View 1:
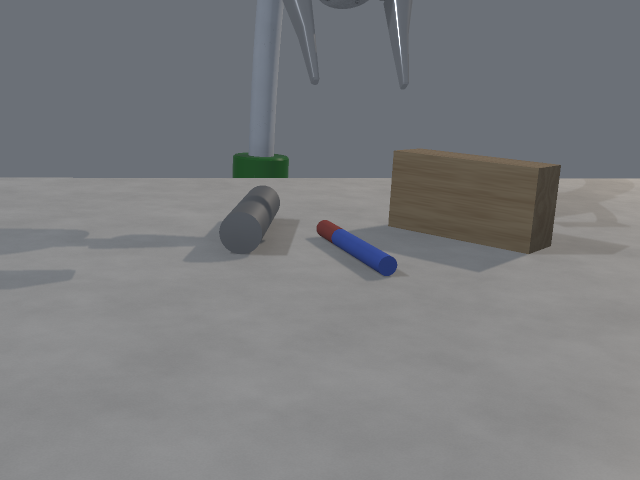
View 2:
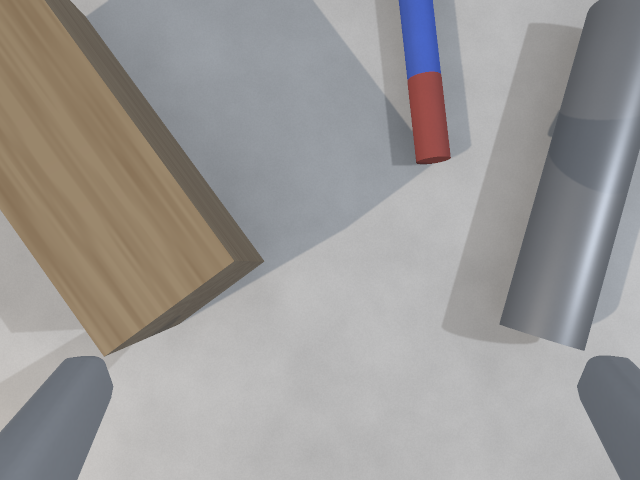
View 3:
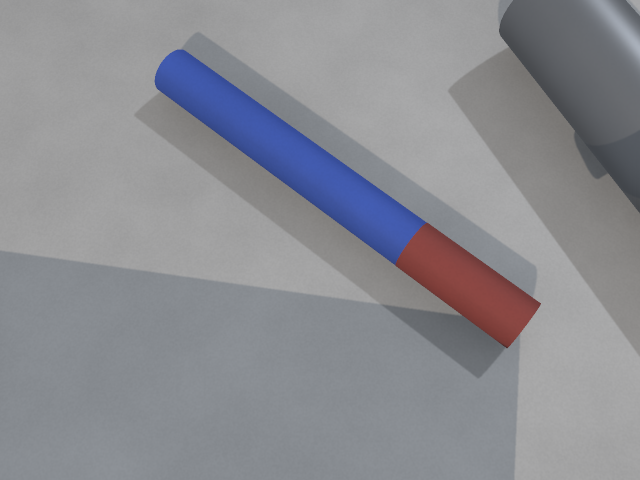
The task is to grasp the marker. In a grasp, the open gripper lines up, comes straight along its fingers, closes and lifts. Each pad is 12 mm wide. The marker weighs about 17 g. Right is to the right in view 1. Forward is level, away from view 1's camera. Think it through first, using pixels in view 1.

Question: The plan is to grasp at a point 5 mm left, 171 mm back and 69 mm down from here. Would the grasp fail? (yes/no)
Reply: Open fingertips: (306, 173) and (411, 175)
Their height above the table: 72 mm
Way in: clear.
Between the pads: nothing. They close 65 mm short of it.
Answer: yes
